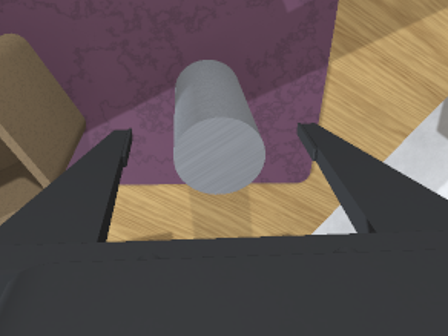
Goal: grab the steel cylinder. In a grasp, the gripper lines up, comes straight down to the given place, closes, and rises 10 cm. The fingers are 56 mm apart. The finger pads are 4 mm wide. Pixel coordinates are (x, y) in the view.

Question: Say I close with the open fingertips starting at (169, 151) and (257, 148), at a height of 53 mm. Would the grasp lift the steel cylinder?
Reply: No
